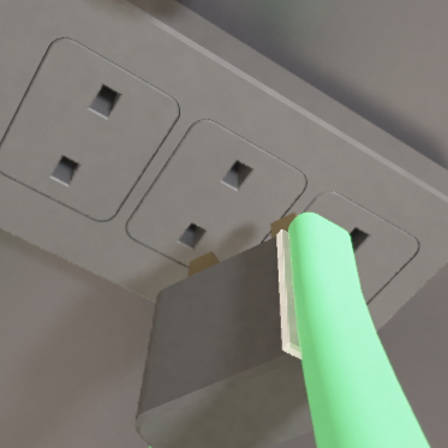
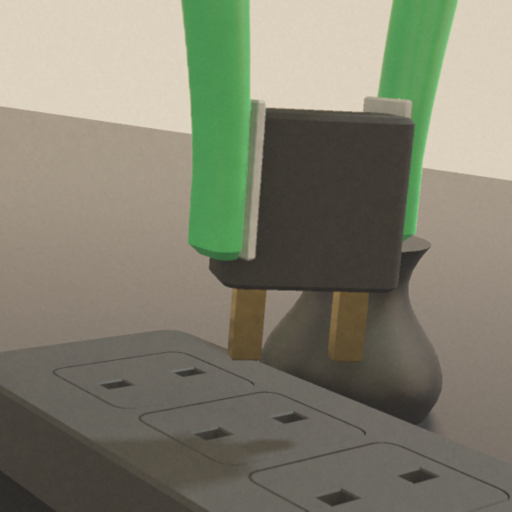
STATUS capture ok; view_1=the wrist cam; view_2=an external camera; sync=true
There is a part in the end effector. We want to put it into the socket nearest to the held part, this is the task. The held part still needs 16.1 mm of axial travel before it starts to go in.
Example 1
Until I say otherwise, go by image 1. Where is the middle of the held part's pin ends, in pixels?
(245, 242)
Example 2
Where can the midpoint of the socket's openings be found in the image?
(214, 207)
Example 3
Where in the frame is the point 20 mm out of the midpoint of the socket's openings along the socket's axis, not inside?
(210, 254)
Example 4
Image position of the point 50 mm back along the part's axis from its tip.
(244, 409)
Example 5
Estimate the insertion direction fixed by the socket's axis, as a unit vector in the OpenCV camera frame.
[0.02, -0.55, 0.84]
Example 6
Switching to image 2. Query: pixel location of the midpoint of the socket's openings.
(251, 425)
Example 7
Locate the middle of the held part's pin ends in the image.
(294, 359)
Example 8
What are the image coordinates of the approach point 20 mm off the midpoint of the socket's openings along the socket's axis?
(258, 336)
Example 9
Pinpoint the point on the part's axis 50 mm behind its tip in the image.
(315, 123)
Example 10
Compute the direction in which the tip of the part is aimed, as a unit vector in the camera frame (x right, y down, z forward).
[-0.05, 0.98, 0.20]
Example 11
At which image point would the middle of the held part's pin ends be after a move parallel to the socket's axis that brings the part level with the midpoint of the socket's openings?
(288, 431)
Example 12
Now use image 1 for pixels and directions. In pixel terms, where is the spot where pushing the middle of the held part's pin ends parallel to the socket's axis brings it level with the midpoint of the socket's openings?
(245, 205)
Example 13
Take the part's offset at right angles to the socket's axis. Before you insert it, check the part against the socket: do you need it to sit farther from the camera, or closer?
Farther
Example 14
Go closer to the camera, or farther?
Farther.
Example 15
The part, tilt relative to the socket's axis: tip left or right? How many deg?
0°
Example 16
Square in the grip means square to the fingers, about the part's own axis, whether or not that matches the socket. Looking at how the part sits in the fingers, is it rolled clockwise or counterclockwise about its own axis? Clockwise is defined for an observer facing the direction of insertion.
Clockwise
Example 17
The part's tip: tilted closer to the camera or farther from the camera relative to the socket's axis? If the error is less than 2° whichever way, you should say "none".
none
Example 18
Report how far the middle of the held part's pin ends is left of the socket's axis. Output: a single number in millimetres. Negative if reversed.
-8.0
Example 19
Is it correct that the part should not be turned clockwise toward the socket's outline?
Yes
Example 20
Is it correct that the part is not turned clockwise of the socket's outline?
No
